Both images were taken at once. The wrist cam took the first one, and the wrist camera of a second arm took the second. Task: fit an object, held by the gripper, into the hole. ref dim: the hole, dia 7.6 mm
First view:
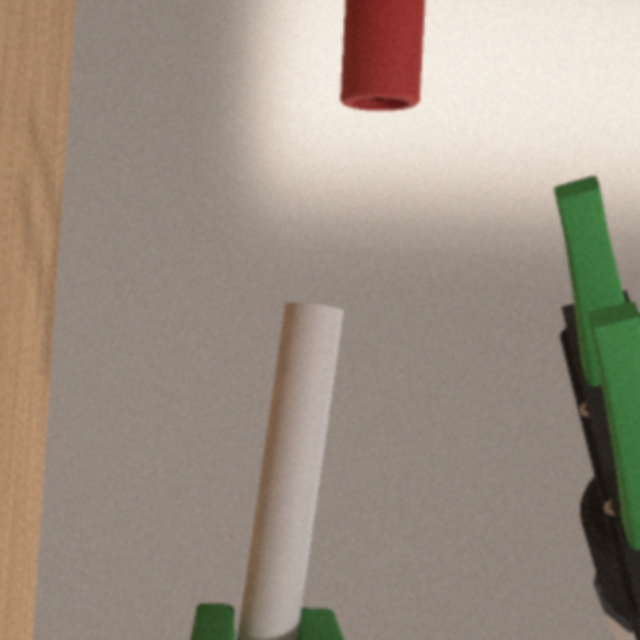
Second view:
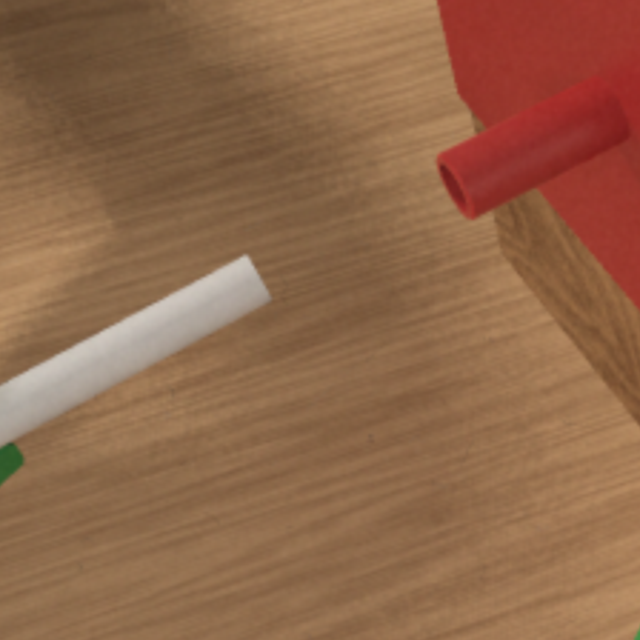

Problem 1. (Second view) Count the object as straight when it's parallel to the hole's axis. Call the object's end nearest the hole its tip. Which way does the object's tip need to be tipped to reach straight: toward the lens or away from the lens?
Away from the lens, by 6.3°.
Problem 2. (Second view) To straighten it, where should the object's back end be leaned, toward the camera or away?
It should be leaned toward the camera.
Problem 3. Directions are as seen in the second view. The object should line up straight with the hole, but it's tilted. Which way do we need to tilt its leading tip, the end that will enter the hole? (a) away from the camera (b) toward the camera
a
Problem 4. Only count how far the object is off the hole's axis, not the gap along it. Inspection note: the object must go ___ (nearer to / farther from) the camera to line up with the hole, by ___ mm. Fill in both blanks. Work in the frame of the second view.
Nearer to, 11.9 mm
